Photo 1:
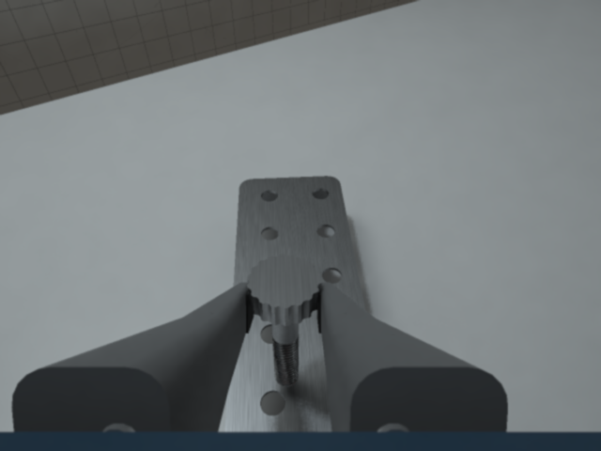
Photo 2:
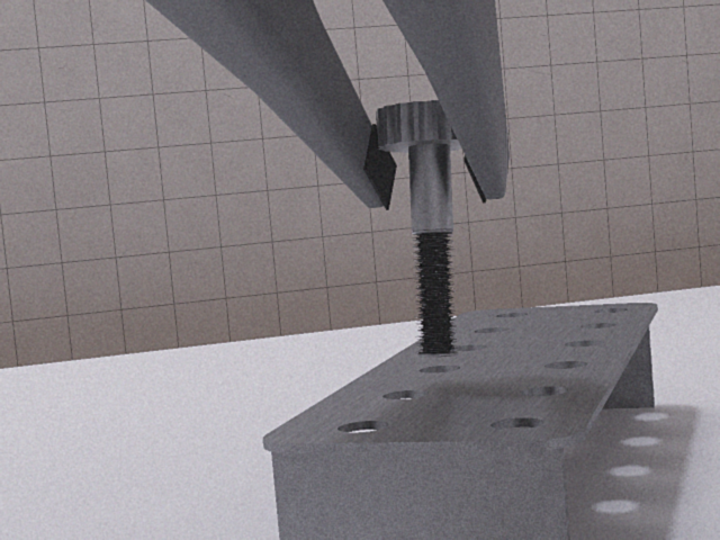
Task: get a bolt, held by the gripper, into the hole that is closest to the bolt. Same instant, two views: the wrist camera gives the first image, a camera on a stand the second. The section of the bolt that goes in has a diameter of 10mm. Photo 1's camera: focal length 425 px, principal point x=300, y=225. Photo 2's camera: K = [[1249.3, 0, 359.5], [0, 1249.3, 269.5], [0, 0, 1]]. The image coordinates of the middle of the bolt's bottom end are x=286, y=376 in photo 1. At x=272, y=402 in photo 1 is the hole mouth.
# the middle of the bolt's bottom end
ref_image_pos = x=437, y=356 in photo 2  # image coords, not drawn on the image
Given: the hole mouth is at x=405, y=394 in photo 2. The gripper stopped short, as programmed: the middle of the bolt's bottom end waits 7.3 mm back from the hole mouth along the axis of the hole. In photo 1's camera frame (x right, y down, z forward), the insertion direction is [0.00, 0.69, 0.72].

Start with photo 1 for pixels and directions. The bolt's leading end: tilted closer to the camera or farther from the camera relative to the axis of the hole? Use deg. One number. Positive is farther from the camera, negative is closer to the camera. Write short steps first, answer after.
Leading end at x=286, y=376
50 mm back along its center line: x=284, y=293
If it were straight, that would be at x=283, y=308
The difference has a component of 15.3 px farther from the camera
At about 2.55 px/mm, that's 15.3 / 2.55 = 6.0 mm
Its tail end leans asin(6.0 / 50) = 7° that way, so its leading end points closer to the camera
=> -7

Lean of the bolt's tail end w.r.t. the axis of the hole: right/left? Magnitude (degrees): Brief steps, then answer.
Leading end at x=286, y=376
50 mm back along its center line: x=284, y=293
If it were straight, that would be at x=283, y=308
The difference has a component of 2.8 px right
At about 3.04 px/mm, that's 2.8 / 3.04 = 0.9 mm
Its tail end leans asin(0.9 / 50) = 1° that way, so its leading end points left
=> Right, 1°

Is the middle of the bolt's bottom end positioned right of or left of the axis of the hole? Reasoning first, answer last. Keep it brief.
Leading end at x=286, y=376, hole at x=272, y=402
Gap along the axis ≈ 7.3 mm
Pushed straight in, it lands at x=287, y=383
Its miss has a component of 15.9 px right
Scale that way ≈ 2.42 px/mm
Offset = 15.9 / 2.42 = 6.6 mm
=> Right

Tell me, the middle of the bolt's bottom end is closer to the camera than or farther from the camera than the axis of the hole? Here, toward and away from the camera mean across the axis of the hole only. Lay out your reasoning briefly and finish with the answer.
Photo 1: leading end at x=286, y=376, hole at x=272, y=402
Photo 2: leading end at x=437, y=356, hole at x=405, y=394
Let g be the gap along the axis, d the offset away from photo 1's camera, and s the offset to the right in photo 1
s ≈ 6.6 mm
In photo 1 it looks 9.1 mm out along the axis: 0.37 g + 0.93 d - 0.04 s = 9.1
In photo 2 it looks 8.2 mm out along the axis: 0.98 g + 0.18 d - 0.04 s = 8.2
Solving: g = 7.3 mm, d = 7.2 mm
=> Farther
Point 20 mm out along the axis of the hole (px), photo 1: x=270, y=381
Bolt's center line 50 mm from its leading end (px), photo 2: x=428, y=138
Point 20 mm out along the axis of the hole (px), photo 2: x=397, y=306
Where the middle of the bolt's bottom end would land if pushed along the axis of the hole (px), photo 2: x=440, y=387

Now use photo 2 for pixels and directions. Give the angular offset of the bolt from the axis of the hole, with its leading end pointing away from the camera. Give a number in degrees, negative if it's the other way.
-6

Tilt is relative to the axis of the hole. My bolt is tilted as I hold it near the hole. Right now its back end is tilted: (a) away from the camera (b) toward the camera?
a
